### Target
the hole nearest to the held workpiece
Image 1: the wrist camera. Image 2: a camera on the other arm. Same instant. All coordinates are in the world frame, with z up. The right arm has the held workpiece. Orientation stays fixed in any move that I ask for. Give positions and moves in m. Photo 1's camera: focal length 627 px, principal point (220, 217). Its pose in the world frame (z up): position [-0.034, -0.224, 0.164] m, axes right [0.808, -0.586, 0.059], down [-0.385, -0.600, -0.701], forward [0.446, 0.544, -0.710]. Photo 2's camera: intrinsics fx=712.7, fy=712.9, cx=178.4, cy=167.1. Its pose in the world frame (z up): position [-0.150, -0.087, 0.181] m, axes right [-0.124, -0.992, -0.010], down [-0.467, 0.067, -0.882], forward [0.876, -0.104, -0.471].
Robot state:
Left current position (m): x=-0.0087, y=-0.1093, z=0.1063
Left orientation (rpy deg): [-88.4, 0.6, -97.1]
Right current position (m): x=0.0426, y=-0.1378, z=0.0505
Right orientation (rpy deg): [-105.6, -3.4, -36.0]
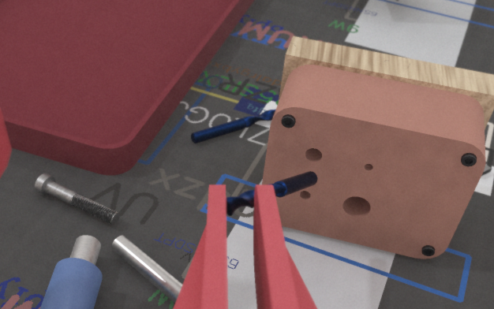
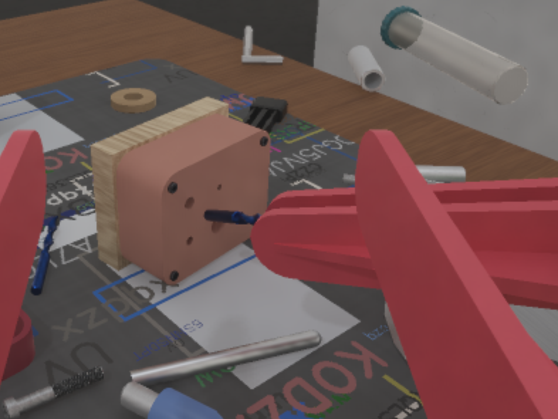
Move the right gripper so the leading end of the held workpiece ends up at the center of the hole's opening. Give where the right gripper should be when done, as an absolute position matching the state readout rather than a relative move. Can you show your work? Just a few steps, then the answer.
Now at x=0.0426, y=-0.1378, z=0.0505
Move by x=0.0066, y=0.0065, z=0.0019
x: 0.0426 + 0.0066 = 0.0492
y: -0.1378 + 0.0065 = -0.1313
z: 0.0505 + 0.0019 = 0.0524
=> x=0.0492, y=-0.1313, z=0.0524
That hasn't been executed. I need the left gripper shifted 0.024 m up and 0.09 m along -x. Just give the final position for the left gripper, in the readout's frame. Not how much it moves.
x=-0.0987, y=-0.1093, z=0.1303
